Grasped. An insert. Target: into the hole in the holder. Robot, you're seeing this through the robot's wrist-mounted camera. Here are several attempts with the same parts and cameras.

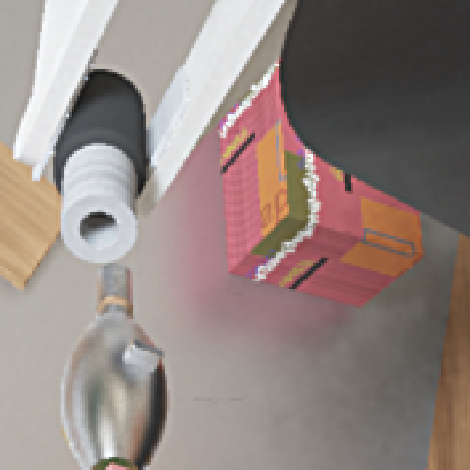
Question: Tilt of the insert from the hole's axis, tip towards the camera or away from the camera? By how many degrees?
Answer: 0 degrees

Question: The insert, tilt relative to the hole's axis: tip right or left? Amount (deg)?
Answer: 0 degrees

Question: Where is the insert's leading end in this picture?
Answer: [114, 277]

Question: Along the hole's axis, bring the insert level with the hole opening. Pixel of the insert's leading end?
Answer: [114, 235]

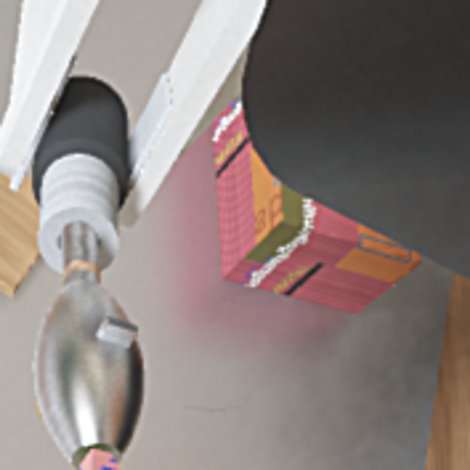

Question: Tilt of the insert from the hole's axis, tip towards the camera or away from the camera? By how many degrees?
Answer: 6 degrees towards

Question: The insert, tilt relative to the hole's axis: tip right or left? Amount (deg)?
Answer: 5 degrees left

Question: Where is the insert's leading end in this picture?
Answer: [78, 235]

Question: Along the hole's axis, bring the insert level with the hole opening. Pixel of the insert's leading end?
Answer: [78, 223]

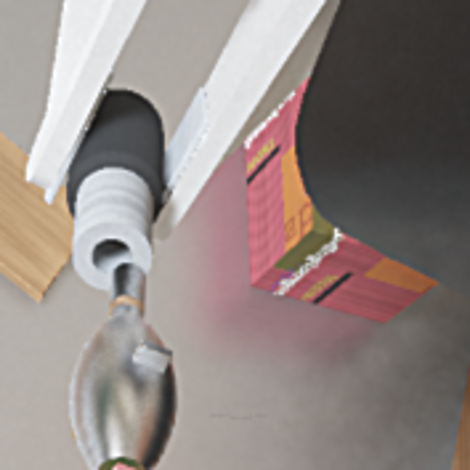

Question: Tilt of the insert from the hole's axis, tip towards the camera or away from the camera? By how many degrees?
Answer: 0 degrees

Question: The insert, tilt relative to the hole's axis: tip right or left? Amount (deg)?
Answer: 0 degrees

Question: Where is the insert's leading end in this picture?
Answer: [127, 277]

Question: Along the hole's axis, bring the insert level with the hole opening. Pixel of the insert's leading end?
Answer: [127, 275]

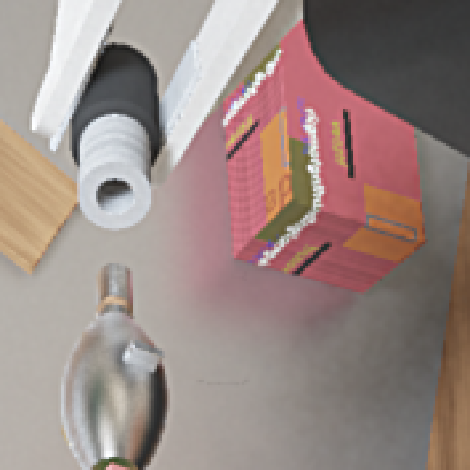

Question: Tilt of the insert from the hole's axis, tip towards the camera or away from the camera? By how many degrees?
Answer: 0 degrees

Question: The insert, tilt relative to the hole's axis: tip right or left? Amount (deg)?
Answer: 0 degrees

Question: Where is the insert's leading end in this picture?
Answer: [114, 277]

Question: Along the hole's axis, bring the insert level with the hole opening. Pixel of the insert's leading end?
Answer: [115, 196]

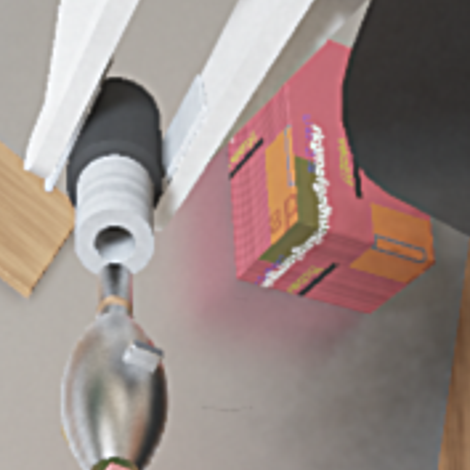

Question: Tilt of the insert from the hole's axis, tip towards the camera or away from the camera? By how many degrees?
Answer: 0 degrees

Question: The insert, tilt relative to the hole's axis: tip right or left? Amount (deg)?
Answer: 0 degrees

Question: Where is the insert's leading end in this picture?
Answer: [114, 277]

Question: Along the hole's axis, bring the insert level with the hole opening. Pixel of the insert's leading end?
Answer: [114, 264]

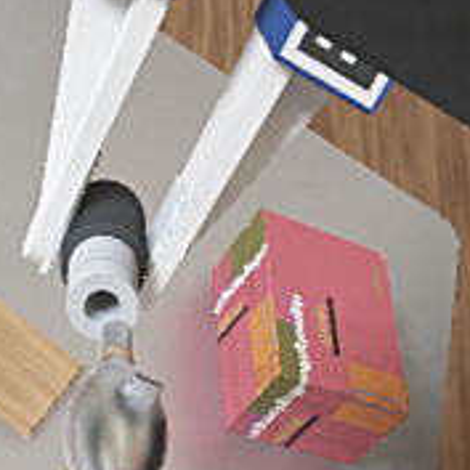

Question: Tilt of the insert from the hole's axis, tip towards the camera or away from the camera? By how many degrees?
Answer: 2 degrees towards

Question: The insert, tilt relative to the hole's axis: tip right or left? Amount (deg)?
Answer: 0 degrees

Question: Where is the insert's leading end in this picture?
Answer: [116, 335]

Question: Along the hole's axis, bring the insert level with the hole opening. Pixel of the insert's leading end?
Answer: [116, 304]

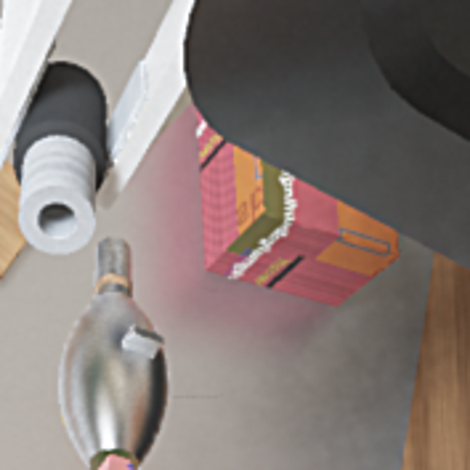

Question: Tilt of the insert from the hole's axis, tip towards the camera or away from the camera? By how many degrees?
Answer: 4 degrees towards

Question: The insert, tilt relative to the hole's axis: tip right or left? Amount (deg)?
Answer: 0 degrees

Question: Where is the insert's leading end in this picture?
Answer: [113, 251]

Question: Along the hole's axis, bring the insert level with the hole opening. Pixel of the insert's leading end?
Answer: [113, 202]

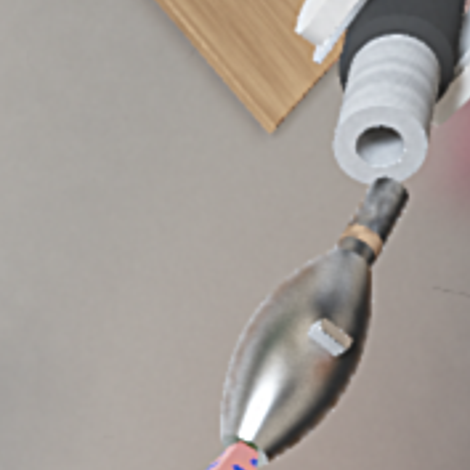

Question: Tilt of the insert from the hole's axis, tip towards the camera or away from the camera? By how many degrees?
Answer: 11 degrees towards

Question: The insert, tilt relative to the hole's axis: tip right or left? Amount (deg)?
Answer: 16 degrees right

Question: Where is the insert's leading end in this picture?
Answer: [390, 192]

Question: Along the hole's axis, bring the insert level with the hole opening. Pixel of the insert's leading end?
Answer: [394, 169]
